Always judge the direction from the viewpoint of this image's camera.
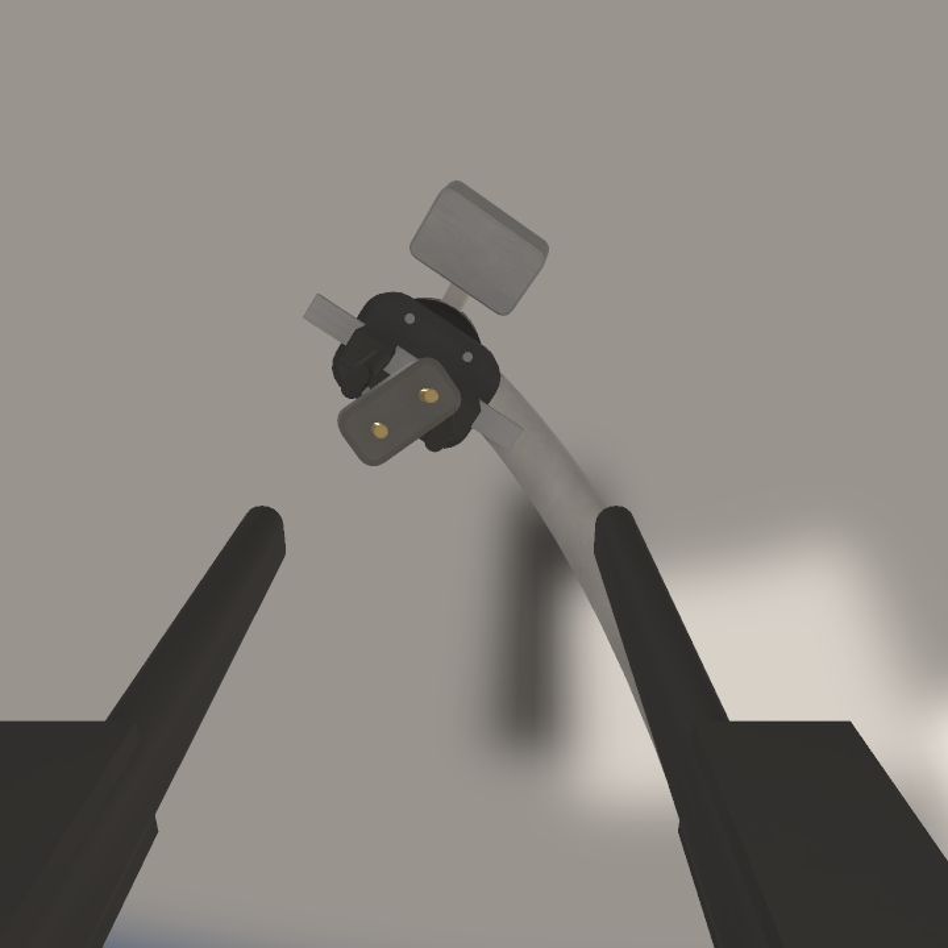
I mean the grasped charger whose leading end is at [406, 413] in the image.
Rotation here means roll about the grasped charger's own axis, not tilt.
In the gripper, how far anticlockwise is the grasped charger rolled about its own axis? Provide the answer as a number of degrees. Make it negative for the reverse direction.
-22
